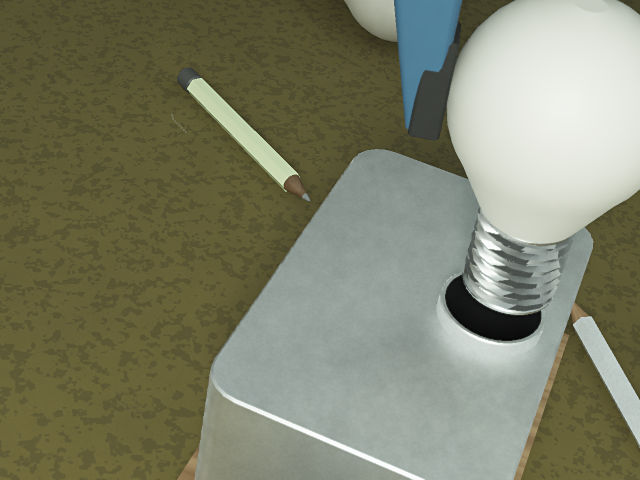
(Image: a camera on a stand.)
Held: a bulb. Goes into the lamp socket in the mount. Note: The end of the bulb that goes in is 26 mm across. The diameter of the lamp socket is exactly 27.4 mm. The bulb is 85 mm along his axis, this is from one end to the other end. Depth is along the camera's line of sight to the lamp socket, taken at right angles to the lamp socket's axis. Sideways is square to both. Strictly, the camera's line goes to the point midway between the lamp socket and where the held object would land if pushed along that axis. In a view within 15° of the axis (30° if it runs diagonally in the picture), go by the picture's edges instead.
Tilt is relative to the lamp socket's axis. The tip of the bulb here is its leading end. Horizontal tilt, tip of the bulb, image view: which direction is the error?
Right

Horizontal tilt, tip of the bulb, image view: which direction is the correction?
Left

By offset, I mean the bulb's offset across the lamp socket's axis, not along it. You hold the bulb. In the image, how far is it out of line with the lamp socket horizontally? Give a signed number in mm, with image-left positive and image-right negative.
-1.8 mm

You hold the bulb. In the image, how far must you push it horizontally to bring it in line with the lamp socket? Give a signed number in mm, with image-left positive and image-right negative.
+1.8 mm
